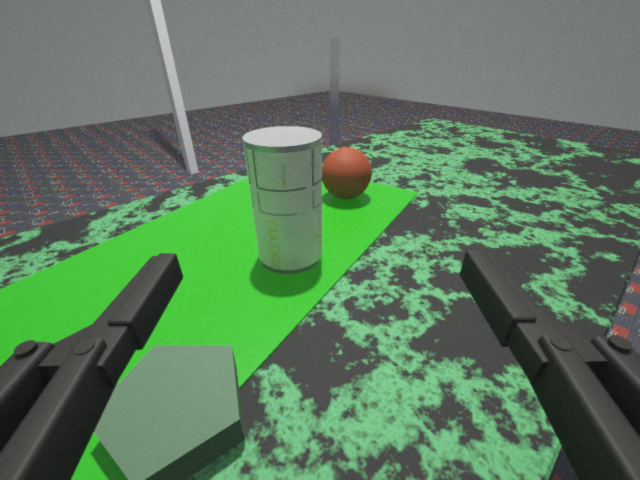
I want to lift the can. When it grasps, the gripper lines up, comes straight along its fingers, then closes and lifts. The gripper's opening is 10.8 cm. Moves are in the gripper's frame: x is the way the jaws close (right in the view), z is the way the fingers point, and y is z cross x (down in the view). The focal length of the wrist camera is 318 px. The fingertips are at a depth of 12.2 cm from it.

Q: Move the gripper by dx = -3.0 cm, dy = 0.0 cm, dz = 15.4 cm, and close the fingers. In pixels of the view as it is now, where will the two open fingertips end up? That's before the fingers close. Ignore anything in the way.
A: [214, 148] and [350, 147]

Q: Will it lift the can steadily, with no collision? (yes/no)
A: no

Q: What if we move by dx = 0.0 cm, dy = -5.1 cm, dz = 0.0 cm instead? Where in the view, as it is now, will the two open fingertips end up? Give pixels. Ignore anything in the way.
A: [139, 128] and [501, 124]

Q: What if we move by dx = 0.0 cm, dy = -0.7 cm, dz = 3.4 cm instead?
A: [204, 209] and [437, 206]

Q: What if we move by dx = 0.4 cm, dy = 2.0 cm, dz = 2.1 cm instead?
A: [215, 272] and [443, 270]

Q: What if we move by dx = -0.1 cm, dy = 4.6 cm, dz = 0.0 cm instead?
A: [202, 345] and [436, 343]
